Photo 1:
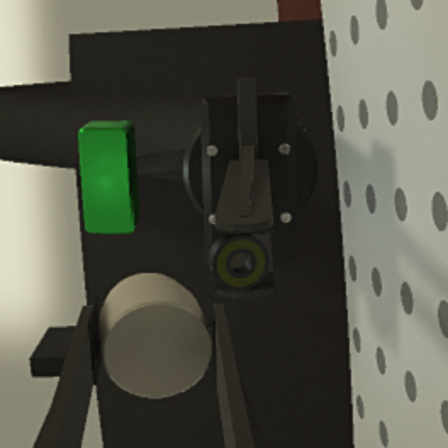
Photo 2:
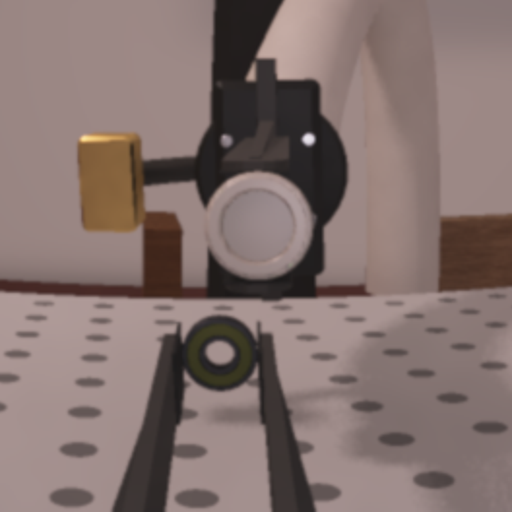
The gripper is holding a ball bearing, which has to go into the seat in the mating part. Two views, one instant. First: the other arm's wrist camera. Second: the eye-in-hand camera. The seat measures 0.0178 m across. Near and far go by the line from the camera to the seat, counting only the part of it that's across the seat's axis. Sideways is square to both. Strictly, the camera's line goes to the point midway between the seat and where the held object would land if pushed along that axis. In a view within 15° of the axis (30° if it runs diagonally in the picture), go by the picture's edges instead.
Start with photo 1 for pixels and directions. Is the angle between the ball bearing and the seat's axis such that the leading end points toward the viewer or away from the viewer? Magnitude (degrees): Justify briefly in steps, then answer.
Leading end at (241, 263)
10 mm back along its center line: (233, 254)
If it were straight, that would be at (233, 252)
The difference has a component of 1.7 px away from the viewer
At about 2.94 px/mm, that's 1.7 / 2.94 = 0.6 mm
Its back end leans asin(0.6 / 10) = 3° that way, so its leading end points toward the viewer
Answer: 3 deg toward
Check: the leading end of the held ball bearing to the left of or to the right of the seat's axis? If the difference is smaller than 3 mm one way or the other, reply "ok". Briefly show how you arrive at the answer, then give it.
Leading end at (241, 263), seat at (147, 313)
Gap along the axis ≈ 10.9 mm
Pushed straight in, it lands at (250, 276)
Its miss has a component of 108.6 px to the right
Scale that way ≈ 3.6 px/mm
Offset = 108.6 / 3.6 = 30.2 mm
Answer: Right
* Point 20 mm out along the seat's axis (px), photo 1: (141, 286)
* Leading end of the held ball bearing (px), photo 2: (220, 350)
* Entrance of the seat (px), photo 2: (256, 226)
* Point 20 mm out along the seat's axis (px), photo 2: (252, 228)
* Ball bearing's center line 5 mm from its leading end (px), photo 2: (219, 354)
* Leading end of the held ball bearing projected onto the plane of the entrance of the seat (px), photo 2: (224, 342)
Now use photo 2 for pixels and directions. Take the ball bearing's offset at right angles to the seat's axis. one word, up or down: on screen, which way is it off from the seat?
down
